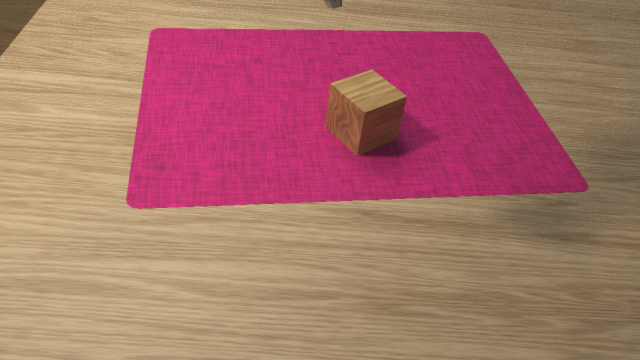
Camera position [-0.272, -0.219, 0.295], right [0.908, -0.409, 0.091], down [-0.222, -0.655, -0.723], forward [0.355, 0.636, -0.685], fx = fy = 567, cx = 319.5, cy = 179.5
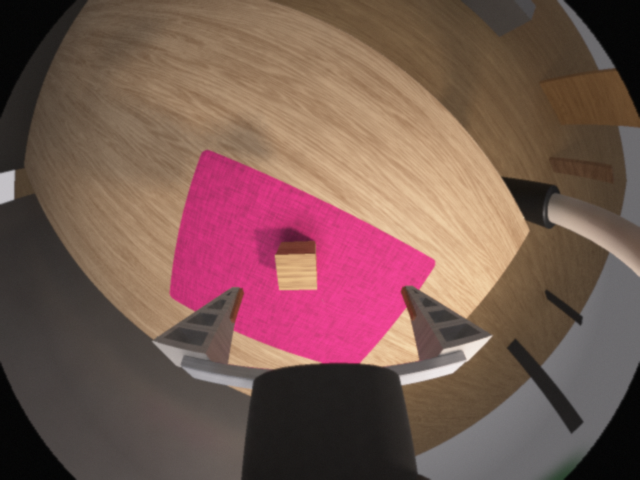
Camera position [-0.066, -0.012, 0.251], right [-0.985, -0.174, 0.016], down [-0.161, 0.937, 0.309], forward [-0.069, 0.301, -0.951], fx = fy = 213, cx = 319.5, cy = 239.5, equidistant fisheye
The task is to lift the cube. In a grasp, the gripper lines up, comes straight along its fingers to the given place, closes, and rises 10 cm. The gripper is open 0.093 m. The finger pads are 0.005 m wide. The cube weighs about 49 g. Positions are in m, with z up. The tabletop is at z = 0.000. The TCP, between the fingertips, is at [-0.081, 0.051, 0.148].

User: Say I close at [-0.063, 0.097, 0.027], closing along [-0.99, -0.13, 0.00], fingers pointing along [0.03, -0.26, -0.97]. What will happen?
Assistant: It's held firmly, and lifts cleanly.
